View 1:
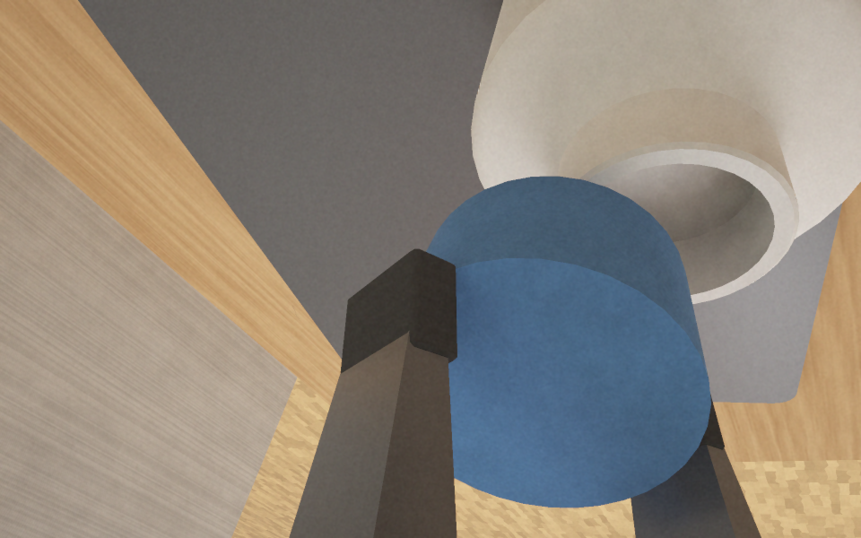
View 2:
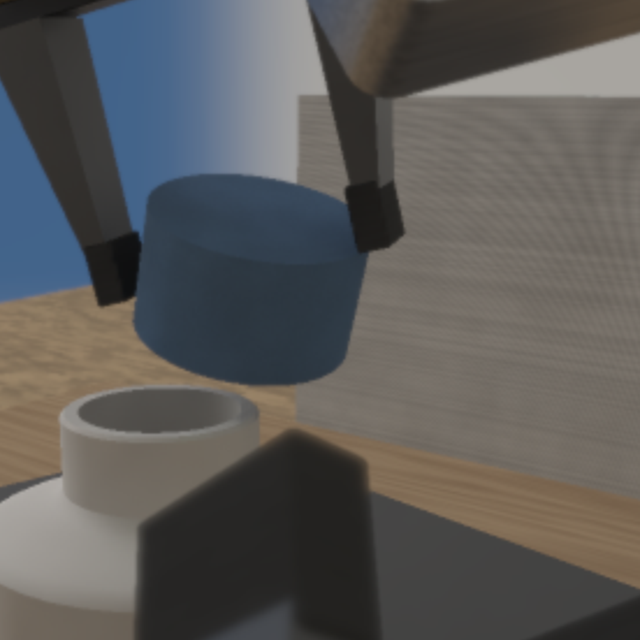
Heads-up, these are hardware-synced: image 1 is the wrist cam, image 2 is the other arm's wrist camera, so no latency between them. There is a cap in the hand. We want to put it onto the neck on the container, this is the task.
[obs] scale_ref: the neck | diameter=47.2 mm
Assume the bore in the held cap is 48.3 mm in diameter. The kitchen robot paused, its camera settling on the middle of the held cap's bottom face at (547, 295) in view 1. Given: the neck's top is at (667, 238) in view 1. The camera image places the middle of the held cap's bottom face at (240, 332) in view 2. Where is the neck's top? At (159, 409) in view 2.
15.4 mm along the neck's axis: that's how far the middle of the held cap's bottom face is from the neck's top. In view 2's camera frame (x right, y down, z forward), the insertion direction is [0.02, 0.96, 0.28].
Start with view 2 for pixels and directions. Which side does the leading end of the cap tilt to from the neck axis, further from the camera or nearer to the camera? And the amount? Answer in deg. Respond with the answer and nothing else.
14.9 deg further
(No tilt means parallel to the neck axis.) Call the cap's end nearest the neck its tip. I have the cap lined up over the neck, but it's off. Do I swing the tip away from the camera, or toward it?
Toward the camera.
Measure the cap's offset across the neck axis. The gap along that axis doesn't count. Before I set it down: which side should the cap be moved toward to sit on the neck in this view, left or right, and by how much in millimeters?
Left, 19.6 millimeters
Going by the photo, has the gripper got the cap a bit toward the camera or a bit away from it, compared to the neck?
A bit away from the camera, 13.1 mm.
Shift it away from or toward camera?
Toward
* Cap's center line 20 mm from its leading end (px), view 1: (537, 358)
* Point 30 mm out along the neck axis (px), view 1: (677, 359)
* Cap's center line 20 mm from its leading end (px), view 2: (253, 256)
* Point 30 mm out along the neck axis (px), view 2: (156, 283)
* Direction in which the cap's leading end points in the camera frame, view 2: [-0.13, 0.85, 0.51]
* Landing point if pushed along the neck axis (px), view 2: (240, 393)
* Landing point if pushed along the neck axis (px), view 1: (552, 242)
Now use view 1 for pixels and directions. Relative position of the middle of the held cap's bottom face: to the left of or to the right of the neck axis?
Left
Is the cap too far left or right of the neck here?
left
